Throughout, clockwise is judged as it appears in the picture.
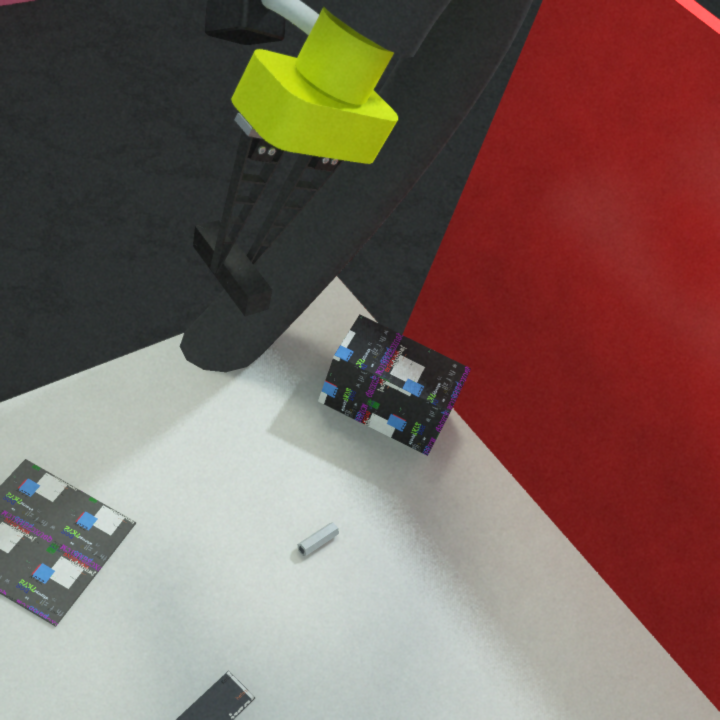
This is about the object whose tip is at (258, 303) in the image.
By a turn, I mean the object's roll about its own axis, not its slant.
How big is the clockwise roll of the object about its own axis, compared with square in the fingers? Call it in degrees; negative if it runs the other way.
-21
